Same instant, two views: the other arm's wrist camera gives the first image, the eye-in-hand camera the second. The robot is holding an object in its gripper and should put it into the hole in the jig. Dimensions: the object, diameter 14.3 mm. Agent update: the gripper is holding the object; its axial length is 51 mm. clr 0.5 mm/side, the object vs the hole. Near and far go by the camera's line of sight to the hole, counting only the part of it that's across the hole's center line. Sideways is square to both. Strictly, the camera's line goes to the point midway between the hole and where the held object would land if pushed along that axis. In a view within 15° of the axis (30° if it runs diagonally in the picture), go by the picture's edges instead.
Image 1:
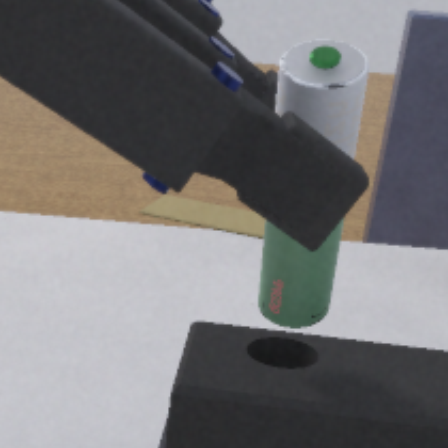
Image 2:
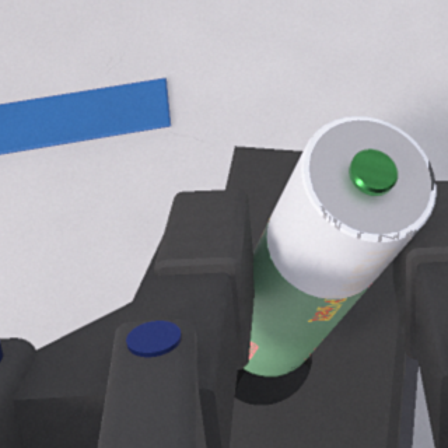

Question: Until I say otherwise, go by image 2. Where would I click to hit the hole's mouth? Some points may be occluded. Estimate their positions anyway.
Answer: (264, 359)

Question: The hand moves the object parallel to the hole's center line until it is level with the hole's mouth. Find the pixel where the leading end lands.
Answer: (276, 357)

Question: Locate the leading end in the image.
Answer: (268, 329)

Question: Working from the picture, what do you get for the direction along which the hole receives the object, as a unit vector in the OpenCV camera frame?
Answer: [0.00, 0.51, 0.86]

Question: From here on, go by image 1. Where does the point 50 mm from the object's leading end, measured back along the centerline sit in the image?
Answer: (324, 61)

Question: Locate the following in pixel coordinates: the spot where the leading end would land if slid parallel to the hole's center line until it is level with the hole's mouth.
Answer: (285, 356)

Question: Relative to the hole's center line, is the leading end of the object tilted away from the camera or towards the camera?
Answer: away

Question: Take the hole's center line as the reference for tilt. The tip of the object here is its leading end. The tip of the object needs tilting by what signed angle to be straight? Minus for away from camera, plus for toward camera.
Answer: +19°

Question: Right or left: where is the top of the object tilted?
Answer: left

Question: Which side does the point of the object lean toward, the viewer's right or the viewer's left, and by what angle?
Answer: The viewer's right, 2°

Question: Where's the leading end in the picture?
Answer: (293, 305)

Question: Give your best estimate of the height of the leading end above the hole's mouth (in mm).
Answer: 11.1 mm

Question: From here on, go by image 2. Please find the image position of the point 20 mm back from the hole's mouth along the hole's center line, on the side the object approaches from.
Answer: (246, 307)

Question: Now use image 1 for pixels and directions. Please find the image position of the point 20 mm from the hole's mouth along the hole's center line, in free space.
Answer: (298, 258)

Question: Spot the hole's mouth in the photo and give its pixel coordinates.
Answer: (282, 352)

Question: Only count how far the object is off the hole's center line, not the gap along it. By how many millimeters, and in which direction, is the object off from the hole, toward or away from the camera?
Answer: 1.9 mm toward the camera

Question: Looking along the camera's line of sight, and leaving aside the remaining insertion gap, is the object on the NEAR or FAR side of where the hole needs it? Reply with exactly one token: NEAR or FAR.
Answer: NEAR

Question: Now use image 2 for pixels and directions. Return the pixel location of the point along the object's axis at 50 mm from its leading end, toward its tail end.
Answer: (371, 175)

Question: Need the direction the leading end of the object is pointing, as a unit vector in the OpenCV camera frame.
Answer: [-0.33, 0.43, 0.84]

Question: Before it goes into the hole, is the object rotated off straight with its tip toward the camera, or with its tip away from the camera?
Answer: It's rotated with its tip away from the camera.

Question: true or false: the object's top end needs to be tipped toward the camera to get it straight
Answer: false
